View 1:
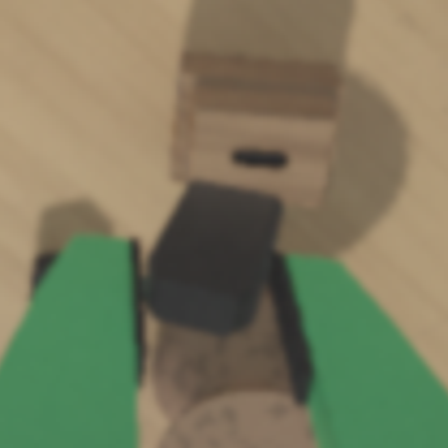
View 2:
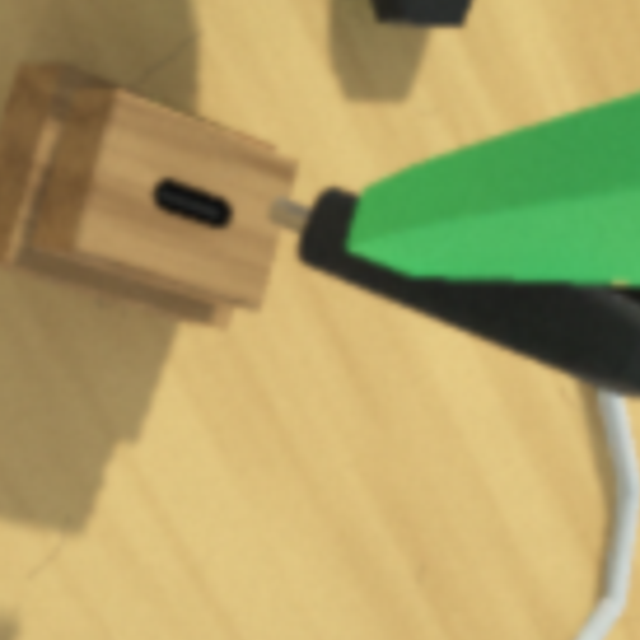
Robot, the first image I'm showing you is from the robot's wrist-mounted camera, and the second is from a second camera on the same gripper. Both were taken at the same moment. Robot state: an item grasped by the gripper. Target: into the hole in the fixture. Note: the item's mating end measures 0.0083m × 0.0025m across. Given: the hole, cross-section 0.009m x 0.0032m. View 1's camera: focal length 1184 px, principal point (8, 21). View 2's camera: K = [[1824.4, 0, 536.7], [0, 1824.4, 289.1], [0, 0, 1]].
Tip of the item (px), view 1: (239, 194)
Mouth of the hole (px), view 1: (259, 158)
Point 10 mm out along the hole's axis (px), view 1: (266, 191)
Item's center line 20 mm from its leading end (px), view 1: (219, 242)
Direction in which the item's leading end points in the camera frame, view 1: [0.31, -0.17, 0.94]
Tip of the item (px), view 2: (297, 219)
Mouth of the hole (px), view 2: (193, 204)
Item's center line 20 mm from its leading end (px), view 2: (459, 283)
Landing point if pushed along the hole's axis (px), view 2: (228, 214)
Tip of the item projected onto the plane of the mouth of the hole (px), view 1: (233, 157)
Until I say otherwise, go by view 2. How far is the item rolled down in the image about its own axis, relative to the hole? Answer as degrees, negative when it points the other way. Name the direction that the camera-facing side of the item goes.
-2
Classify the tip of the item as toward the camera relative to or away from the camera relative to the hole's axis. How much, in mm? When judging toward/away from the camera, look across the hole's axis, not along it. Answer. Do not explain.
3.9 mm away
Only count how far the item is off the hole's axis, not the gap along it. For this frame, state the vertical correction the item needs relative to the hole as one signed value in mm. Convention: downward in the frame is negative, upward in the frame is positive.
+0.7 mm
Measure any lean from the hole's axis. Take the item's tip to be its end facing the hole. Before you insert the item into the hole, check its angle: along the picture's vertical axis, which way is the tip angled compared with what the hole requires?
Up
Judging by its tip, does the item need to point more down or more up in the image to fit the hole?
down
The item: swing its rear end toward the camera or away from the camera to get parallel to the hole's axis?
Toward
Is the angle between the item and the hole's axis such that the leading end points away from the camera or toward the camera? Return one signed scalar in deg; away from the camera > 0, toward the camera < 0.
-10
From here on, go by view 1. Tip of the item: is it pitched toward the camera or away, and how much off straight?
Away, 13°
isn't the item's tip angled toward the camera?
no
